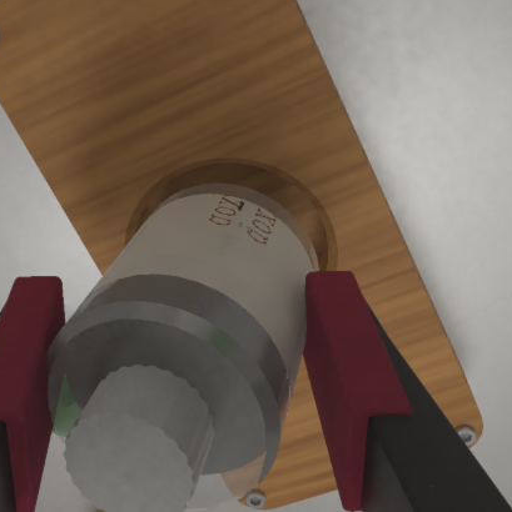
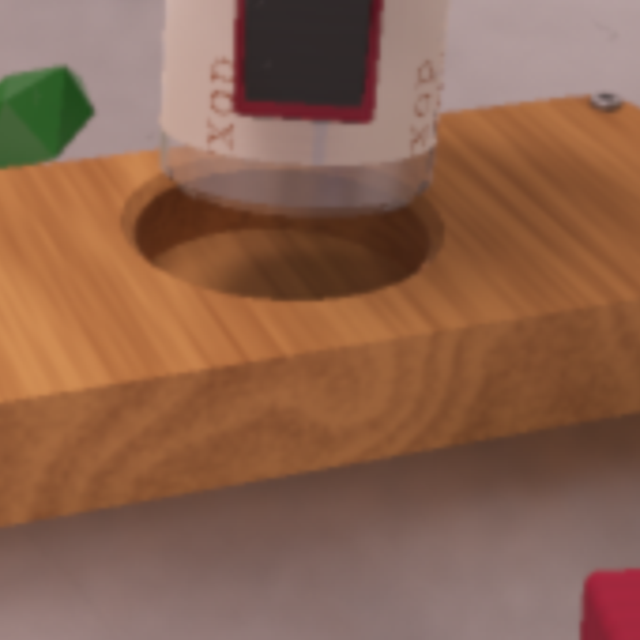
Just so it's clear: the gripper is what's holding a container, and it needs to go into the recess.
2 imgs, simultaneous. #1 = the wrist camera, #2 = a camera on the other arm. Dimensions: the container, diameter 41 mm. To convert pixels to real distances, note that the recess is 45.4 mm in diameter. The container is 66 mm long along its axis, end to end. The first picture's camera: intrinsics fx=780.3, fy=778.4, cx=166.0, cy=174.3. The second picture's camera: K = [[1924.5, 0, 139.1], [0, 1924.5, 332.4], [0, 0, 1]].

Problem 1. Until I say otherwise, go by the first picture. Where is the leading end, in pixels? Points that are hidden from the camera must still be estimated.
(227, 265)
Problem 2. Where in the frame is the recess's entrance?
(229, 257)
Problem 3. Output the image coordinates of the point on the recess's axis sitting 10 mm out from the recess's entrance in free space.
(227, 278)
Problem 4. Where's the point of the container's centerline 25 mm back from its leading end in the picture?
(198, 323)
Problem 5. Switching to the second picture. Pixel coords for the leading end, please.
(294, 181)
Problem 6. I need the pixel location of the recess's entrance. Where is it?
(282, 221)
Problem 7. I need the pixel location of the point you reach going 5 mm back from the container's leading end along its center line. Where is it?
(296, 149)
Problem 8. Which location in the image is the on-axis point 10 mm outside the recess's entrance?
(285, 161)
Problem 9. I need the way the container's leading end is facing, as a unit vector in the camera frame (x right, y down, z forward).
[-0.04, 0.94, 0.34]
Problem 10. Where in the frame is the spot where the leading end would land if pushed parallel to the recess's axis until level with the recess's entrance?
(292, 221)
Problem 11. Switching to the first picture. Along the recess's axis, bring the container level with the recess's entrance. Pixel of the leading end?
(228, 251)
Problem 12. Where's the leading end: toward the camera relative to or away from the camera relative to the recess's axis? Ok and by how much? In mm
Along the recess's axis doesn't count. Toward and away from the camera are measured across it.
1 mm toward
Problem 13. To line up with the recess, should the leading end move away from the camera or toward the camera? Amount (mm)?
1 mm away
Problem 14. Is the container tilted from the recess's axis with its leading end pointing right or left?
right
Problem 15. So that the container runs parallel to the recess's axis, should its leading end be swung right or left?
left
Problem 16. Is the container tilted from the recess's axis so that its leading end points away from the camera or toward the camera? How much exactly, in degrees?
0°
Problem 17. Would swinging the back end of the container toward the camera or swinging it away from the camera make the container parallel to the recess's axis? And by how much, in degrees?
0°
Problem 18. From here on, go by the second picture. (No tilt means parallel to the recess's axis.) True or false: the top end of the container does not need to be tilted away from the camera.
True
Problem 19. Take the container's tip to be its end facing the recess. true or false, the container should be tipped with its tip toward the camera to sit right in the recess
false
